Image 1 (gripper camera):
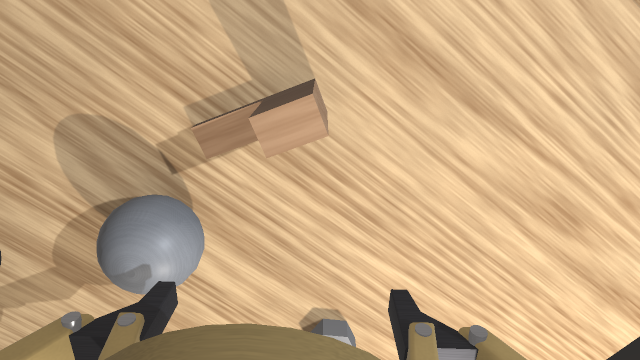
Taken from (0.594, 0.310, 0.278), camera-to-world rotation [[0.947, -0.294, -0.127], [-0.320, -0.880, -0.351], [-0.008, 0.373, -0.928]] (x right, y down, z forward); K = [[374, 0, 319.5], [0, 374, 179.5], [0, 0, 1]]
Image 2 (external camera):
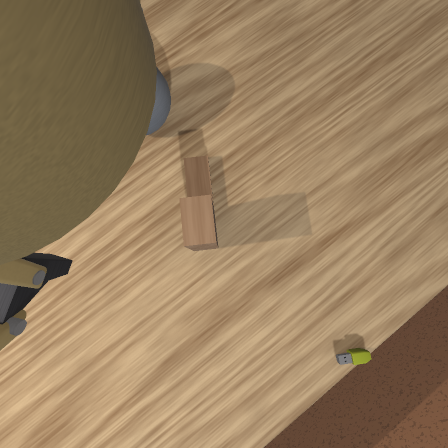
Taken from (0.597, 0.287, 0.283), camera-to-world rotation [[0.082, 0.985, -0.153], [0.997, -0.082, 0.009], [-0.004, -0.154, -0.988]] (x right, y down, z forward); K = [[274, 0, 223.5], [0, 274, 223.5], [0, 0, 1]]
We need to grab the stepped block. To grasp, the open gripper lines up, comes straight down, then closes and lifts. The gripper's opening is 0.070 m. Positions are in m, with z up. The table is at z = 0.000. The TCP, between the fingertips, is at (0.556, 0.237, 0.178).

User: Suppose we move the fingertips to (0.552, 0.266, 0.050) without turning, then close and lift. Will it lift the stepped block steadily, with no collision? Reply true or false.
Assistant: true

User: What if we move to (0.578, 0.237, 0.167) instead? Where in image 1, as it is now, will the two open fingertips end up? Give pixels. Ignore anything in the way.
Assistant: (246, 256) and (446, 263)

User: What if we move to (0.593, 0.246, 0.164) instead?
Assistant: (278, 218) and (481, 225)

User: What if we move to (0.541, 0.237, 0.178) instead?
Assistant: (137, 304) and (346, 311)
